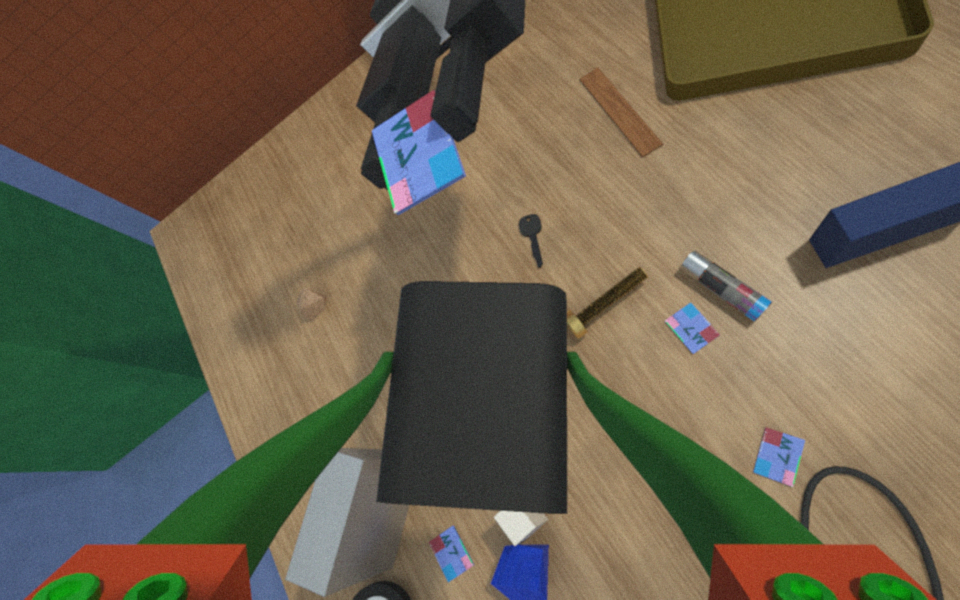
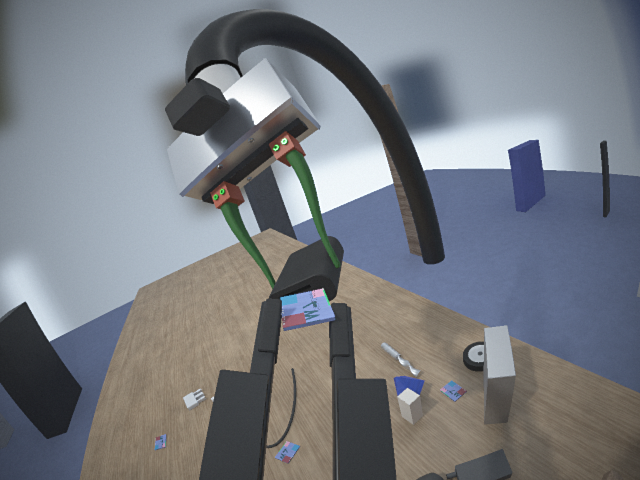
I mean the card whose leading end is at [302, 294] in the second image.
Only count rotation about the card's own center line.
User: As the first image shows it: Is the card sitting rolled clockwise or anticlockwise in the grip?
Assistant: clockwise
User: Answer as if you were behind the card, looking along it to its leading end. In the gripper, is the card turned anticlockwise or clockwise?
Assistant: anticlockwise
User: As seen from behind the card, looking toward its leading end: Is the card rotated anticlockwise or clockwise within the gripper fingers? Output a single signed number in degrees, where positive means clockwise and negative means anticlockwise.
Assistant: -13.8
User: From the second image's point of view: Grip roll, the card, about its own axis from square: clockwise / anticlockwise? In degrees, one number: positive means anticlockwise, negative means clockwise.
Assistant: 13.8
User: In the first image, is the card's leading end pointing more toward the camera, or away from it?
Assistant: toward
